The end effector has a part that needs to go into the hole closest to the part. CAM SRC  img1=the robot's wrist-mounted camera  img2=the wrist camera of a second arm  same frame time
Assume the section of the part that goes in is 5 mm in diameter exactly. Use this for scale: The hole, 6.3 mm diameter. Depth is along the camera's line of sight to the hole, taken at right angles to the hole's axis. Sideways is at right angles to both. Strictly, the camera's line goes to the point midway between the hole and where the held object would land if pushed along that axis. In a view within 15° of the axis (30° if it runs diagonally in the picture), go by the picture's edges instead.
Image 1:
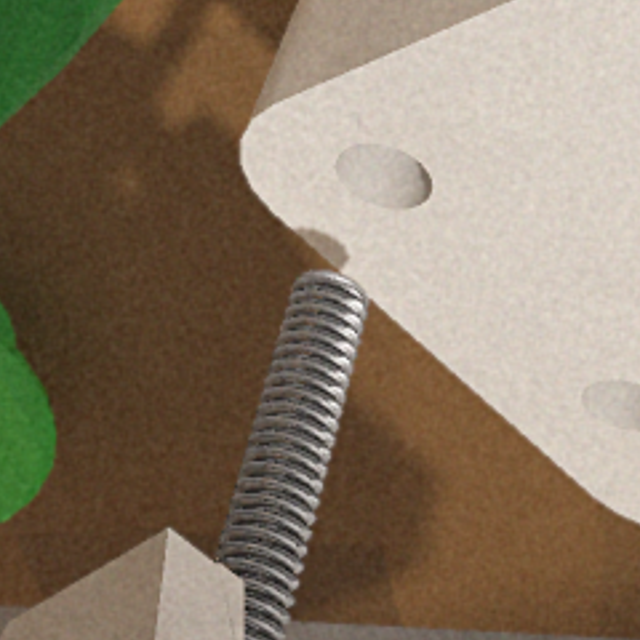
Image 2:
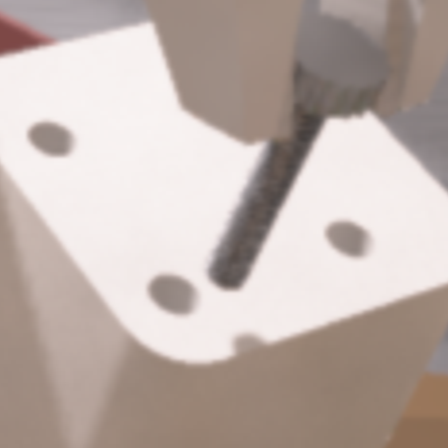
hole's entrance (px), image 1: (383, 177)
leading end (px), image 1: (332, 290)
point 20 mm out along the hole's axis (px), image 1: (292, 454)
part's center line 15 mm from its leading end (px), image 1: (271, 513)
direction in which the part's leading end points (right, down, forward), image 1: [0.26, -0.77, 0.58]
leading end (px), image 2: (223, 276)
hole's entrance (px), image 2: (174, 294)
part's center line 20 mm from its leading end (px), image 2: (288, 144)
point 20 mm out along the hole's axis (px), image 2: (224, 168)
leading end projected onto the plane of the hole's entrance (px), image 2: (207, 315)
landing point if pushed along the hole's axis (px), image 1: (359, 211)

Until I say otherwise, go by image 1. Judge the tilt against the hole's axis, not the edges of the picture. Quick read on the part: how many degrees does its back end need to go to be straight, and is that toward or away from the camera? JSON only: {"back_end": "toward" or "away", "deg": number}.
{"back_end": "toward", "deg": 3}

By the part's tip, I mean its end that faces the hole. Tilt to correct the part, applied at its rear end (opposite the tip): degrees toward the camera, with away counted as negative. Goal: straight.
3°

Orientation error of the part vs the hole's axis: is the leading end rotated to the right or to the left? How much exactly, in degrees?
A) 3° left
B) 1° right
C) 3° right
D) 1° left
A

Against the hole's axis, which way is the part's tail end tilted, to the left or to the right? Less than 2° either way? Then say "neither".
right

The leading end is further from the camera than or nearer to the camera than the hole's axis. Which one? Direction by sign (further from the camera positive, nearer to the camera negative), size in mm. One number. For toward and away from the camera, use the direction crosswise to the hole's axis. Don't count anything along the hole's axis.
4

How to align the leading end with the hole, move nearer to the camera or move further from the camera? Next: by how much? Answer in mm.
nearer, 4 mm

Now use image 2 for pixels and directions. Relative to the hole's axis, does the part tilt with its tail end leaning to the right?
yes

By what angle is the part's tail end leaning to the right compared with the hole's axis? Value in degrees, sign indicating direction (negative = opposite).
3
